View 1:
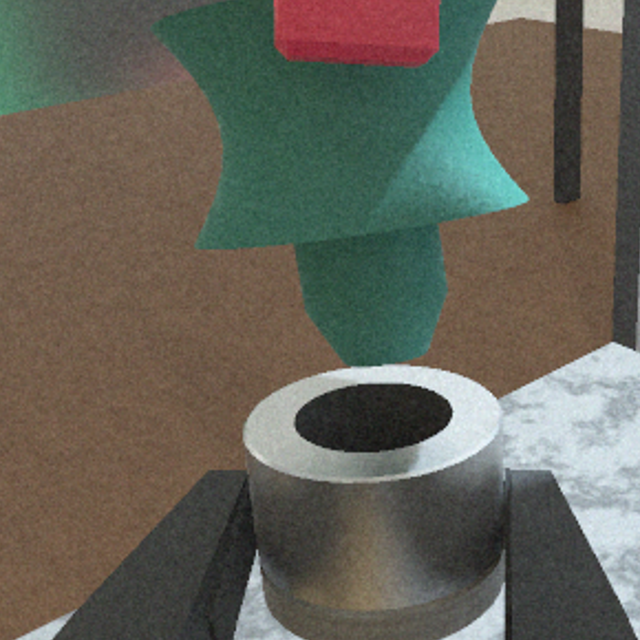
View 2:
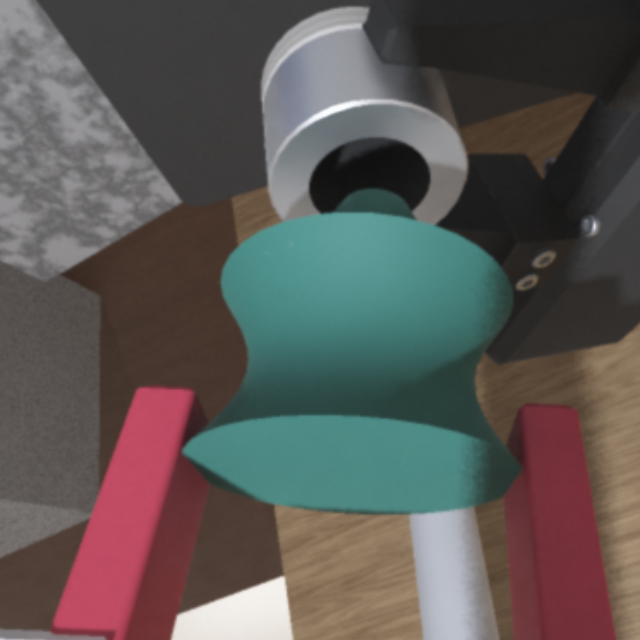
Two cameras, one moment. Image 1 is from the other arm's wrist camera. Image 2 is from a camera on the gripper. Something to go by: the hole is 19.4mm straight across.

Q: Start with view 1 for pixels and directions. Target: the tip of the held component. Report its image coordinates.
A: (386, 356)
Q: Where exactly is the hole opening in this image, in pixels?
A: (374, 415)
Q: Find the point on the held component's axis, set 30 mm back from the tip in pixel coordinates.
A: (345, 101)
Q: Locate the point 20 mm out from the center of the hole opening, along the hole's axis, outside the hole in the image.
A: (362, 259)
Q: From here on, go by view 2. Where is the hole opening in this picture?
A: (370, 186)
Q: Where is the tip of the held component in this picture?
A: (375, 212)
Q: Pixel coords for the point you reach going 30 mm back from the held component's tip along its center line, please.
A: (360, 398)
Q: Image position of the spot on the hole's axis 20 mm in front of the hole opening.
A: (390, 286)
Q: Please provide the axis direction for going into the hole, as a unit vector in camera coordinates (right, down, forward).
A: [-0.17, -0.83, 0.53]
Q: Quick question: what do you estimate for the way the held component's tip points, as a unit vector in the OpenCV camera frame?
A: [0.04, -0.87, 0.49]
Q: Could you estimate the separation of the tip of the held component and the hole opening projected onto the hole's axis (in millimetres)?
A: 7.5 mm
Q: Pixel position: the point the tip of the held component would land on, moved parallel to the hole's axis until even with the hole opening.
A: (368, 177)
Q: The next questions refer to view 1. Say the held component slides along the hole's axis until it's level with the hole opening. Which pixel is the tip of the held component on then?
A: (389, 411)
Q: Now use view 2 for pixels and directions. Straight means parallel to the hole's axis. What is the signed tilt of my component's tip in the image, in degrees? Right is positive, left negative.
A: 12.1°
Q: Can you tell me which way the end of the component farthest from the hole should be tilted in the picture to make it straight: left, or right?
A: Right
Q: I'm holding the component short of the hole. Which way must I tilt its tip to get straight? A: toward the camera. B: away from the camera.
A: B
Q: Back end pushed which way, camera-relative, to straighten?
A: Toward the camera.
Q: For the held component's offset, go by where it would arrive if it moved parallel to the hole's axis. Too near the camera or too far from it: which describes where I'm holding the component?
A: Too near the camera.
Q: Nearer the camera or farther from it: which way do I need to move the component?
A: Farther from it.
